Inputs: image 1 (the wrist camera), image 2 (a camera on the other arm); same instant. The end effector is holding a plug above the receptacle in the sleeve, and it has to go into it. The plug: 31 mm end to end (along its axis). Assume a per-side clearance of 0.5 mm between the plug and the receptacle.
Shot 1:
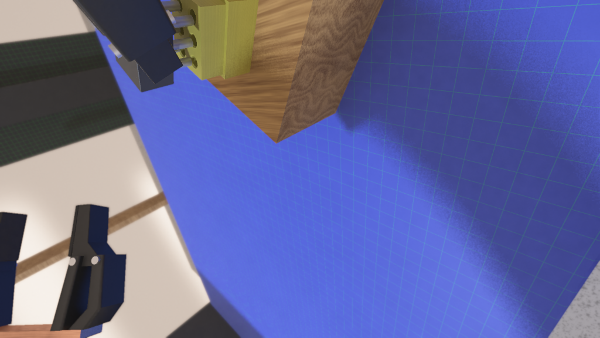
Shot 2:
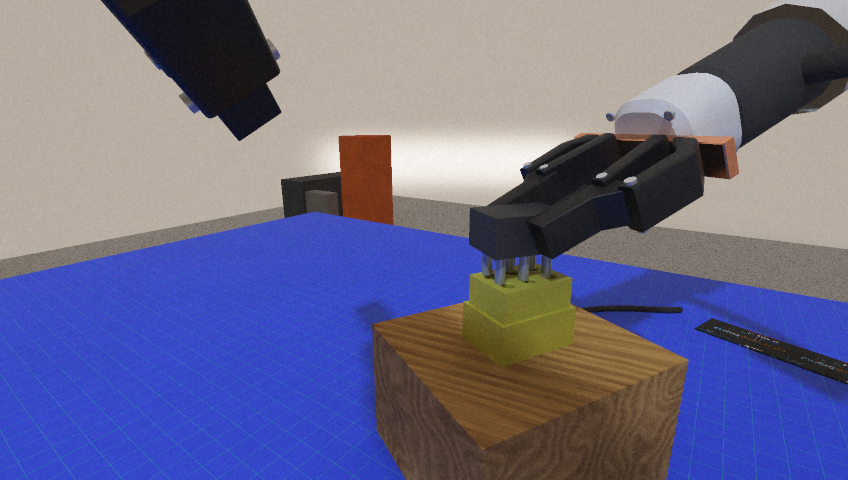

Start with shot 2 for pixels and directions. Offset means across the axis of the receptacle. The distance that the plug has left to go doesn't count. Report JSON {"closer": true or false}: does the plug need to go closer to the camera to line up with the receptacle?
{"closer": true}

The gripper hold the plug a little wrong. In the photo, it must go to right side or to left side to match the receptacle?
Right side

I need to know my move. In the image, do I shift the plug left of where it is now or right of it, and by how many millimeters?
Right of it, 2.1 mm

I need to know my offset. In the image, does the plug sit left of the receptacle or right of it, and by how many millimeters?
Left of it, 2.1 mm

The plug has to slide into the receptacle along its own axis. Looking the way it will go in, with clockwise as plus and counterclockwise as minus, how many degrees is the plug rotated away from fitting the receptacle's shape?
+8°
